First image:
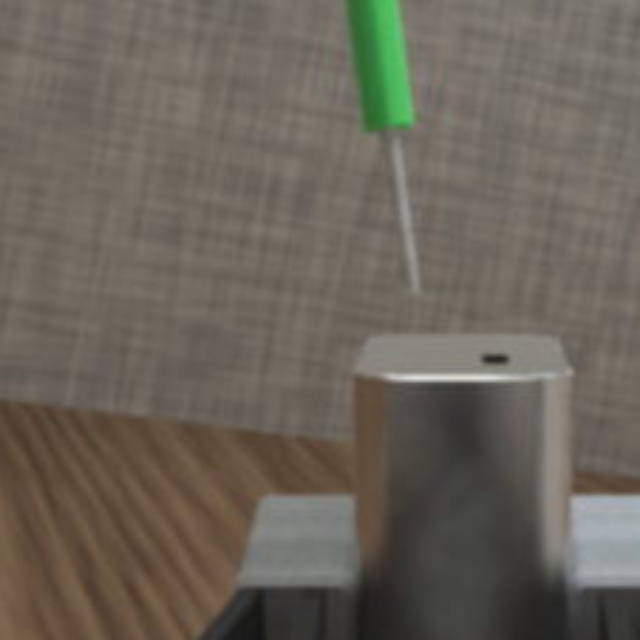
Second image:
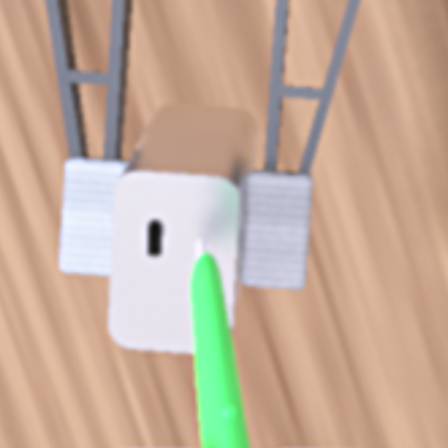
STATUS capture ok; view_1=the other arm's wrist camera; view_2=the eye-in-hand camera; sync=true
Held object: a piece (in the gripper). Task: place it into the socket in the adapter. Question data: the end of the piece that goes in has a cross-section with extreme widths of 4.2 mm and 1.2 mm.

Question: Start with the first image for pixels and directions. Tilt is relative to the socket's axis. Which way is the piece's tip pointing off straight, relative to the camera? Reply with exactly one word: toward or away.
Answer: toward

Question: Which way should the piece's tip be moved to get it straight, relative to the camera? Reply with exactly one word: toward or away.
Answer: away

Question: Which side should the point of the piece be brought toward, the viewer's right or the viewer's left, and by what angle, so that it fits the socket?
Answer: The viewer's left, 8°

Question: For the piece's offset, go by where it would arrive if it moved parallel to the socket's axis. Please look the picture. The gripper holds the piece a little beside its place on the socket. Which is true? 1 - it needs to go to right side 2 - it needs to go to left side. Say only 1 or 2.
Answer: 1

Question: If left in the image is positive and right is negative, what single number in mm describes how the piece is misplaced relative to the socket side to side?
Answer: +6.2 mm

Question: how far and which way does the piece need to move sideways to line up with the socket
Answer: 6.2 mm right
